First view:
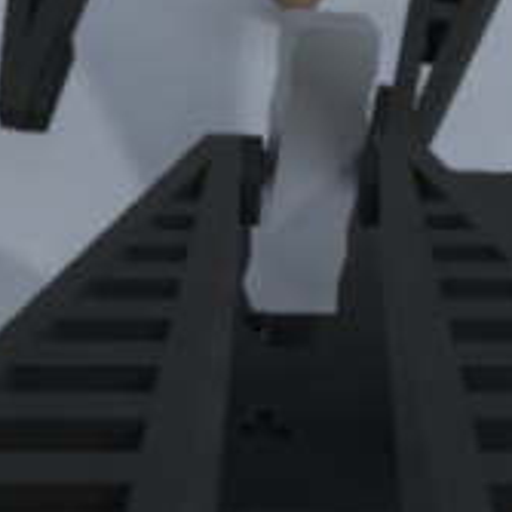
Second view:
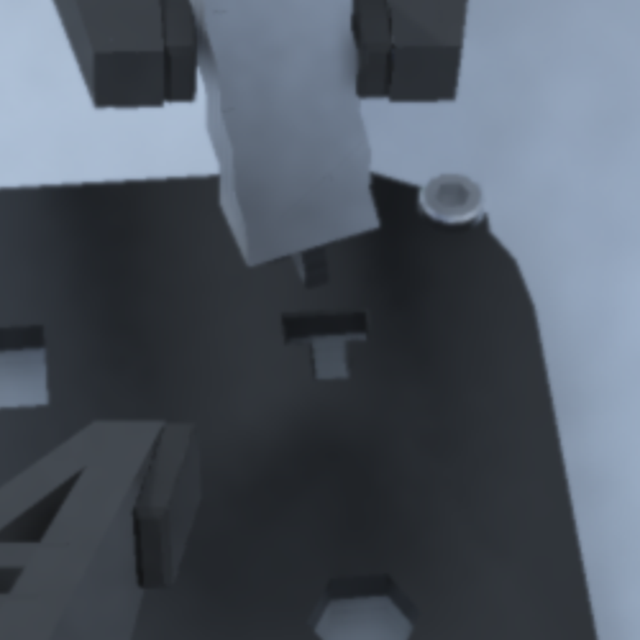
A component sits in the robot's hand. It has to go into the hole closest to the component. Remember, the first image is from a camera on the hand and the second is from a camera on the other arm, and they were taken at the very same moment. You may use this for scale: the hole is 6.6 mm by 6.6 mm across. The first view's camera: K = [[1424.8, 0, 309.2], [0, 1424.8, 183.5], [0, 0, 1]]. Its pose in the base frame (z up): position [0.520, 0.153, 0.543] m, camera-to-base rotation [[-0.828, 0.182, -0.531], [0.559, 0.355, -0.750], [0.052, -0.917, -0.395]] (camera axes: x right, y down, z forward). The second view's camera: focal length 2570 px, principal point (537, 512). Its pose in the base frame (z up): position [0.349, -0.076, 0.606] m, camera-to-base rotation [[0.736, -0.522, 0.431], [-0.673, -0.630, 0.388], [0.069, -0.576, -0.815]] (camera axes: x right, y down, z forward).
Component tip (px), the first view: (283, 334)
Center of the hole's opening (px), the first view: (263, 419)
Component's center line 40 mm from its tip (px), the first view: (331, 33)
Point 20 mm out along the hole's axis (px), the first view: (270, 280)
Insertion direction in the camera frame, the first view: [-0.05, 0.92, 0.40]
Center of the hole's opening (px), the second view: (329, 344)
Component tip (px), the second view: (306, 261)
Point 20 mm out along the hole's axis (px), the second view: (330, 175)
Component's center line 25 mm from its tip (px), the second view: (270, 21)
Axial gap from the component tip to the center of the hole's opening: 11.8 mm
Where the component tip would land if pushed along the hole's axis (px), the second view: (306, 357)
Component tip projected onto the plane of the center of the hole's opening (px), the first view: (279, 415)
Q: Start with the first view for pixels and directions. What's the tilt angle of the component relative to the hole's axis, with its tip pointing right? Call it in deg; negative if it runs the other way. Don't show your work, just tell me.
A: -5
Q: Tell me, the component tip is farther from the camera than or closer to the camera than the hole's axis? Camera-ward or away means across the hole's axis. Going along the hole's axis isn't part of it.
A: Farther
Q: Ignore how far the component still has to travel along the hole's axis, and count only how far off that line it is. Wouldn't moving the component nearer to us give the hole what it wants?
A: Yes
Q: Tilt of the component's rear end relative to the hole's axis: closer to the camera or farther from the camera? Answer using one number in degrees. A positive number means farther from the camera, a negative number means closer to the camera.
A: -1
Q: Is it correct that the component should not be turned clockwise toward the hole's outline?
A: No
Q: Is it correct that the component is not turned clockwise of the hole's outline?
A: Yes
